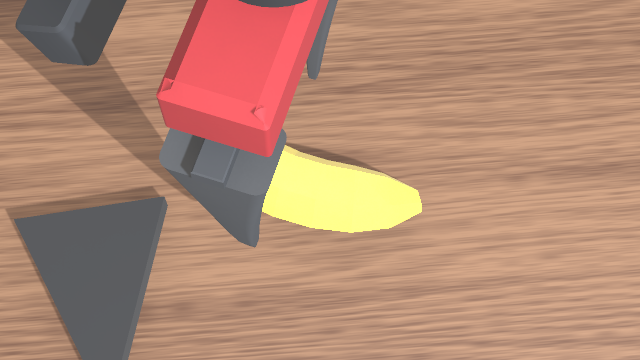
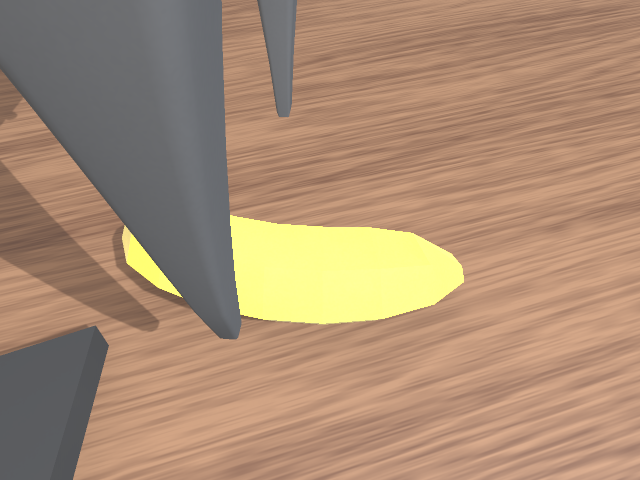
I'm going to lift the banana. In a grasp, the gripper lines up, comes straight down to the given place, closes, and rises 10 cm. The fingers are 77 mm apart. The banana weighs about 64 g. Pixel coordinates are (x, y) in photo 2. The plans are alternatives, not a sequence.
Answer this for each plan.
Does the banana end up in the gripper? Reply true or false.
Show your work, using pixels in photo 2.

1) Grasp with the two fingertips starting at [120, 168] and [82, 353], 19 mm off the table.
Way in: clear.
Between the pads: nothing. They close 6 mm to the side of it.
Answer: false

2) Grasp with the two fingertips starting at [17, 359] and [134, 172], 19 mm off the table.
Way in: clear.
Between the pads: nothing. They close 8 mm to the side of it.
Answer: false
